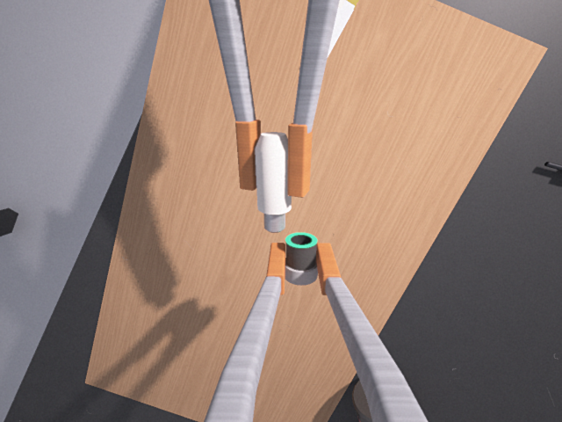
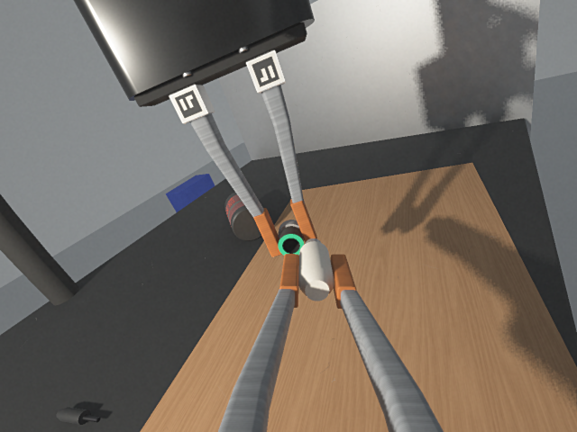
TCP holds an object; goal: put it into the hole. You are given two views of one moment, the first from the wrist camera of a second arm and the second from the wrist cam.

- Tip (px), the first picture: (274,229)
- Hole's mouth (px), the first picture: (301,239)
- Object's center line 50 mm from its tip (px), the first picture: (273,140)
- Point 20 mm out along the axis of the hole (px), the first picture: (302,207)
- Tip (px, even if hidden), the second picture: (313,245)
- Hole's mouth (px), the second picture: (291,245)
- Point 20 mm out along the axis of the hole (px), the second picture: (290,260)
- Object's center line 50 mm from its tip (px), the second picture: (316,287)
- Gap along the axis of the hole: 5.4 mm
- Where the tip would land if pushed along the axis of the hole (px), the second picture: (312,241)
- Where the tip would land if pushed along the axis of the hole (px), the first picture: (274,237)

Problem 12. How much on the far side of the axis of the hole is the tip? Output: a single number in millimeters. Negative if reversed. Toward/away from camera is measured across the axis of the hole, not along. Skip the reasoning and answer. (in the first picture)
2.2

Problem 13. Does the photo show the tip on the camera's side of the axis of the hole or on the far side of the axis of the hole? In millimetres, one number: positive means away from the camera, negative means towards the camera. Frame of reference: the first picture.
2.2

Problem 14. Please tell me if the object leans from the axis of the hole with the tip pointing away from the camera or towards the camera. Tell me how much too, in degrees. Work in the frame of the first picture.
Away, 3°

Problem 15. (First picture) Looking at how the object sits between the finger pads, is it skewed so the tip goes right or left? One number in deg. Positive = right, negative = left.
0

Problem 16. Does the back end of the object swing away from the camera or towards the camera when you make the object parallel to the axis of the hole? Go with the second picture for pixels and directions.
Away
